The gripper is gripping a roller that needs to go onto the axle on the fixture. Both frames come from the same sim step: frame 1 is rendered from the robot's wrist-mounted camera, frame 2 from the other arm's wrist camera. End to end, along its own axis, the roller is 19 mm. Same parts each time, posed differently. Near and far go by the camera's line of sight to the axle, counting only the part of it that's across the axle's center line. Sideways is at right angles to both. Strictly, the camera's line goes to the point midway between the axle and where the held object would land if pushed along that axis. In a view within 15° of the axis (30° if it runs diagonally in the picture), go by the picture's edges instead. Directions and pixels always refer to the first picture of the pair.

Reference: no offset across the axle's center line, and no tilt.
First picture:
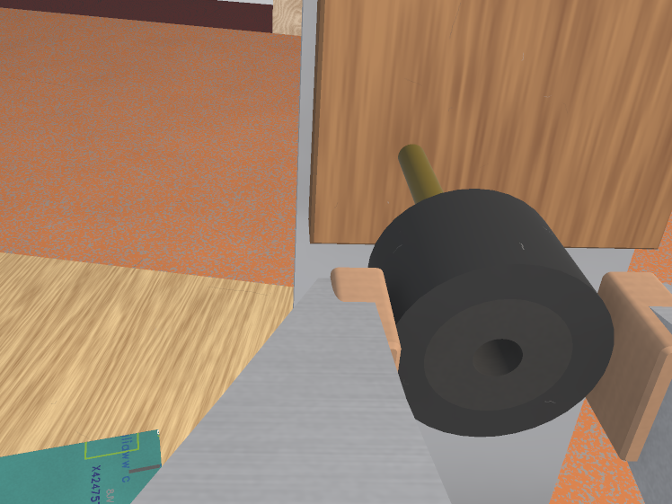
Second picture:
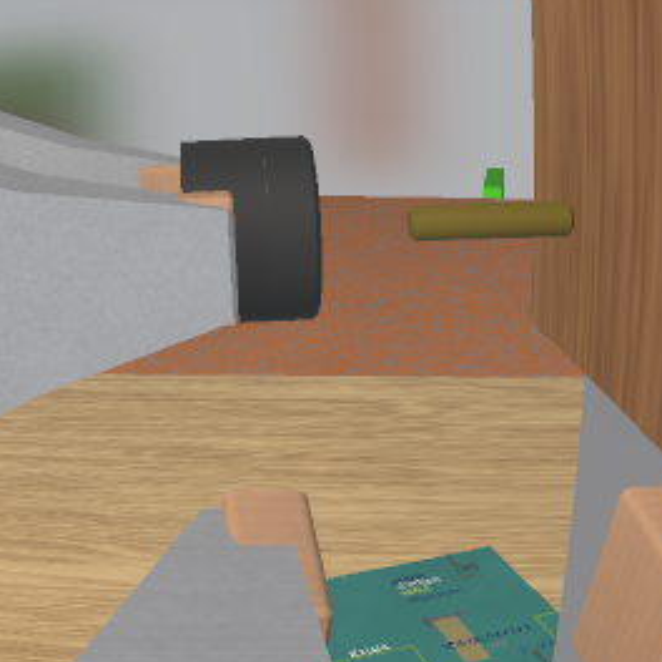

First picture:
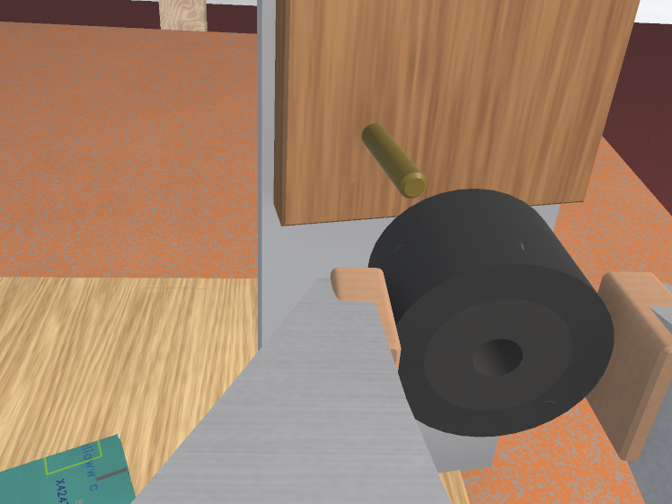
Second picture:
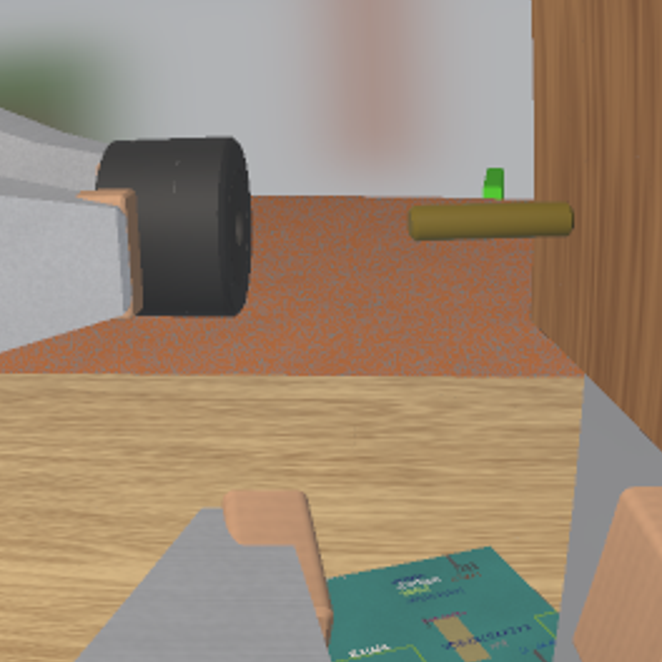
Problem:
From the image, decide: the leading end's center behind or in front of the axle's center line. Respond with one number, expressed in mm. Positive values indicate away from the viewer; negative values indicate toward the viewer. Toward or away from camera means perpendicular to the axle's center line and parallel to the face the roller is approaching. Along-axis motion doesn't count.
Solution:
-1.9
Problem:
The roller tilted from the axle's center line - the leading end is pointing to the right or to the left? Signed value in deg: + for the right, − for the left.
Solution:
8.2
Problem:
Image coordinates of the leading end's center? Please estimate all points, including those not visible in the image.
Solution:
(459, 268)

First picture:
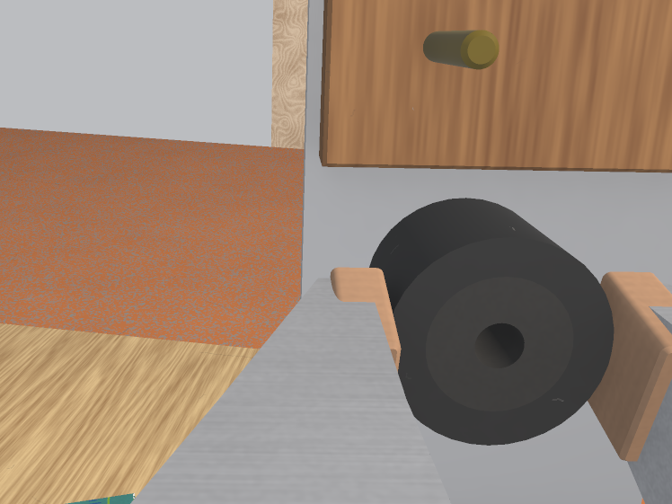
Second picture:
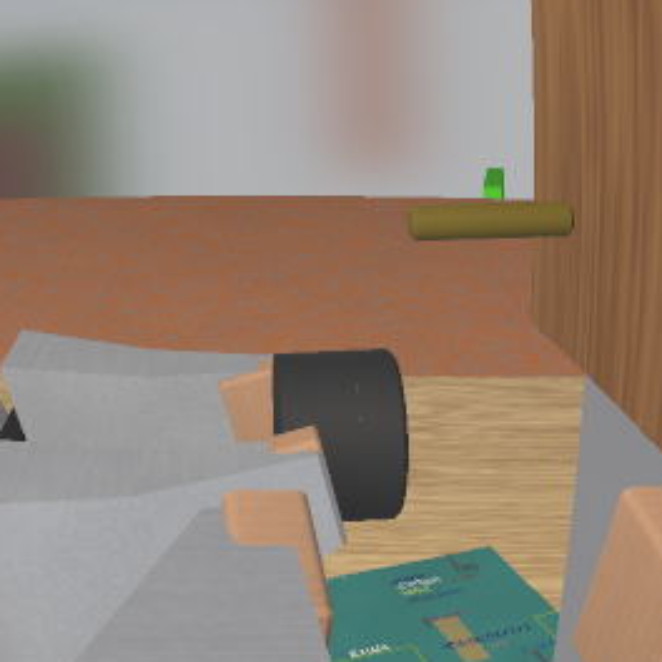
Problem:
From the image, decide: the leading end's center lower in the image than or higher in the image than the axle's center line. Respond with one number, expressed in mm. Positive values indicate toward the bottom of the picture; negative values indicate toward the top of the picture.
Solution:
34.9
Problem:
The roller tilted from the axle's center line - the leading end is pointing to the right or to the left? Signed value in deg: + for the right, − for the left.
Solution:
-0.2
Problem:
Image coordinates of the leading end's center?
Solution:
(456, 285)

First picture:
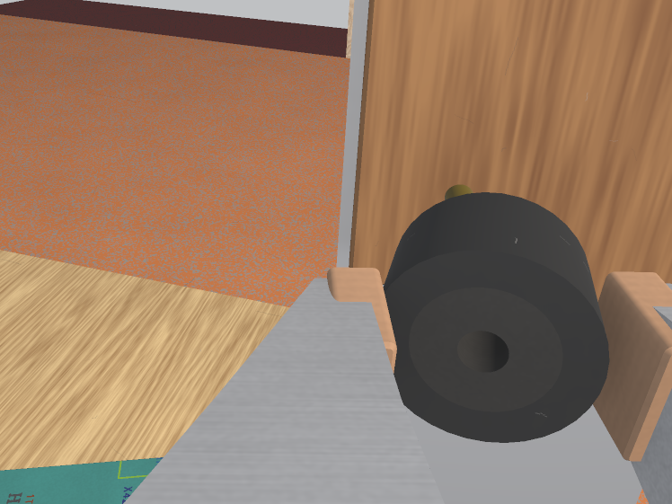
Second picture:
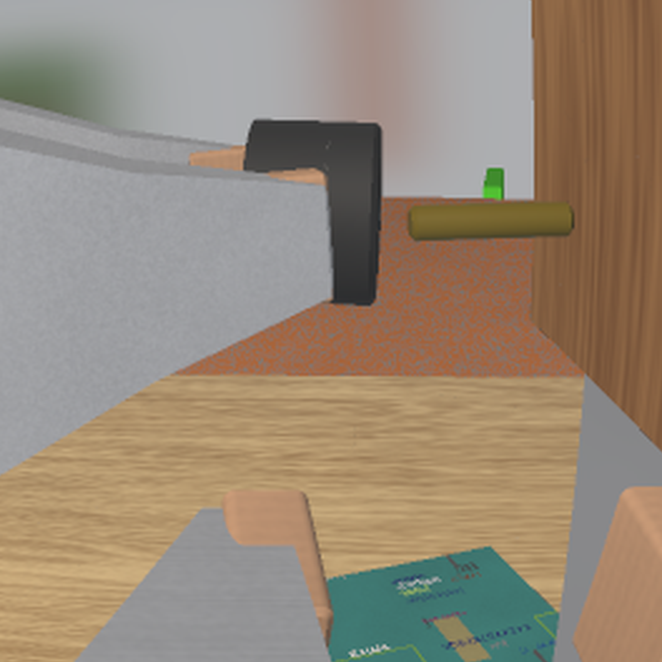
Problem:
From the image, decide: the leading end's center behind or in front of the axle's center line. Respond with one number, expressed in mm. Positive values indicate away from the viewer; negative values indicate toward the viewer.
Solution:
-1.4
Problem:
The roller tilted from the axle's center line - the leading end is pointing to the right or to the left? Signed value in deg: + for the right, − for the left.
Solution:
9.3
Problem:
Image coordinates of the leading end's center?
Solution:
(487, 276)
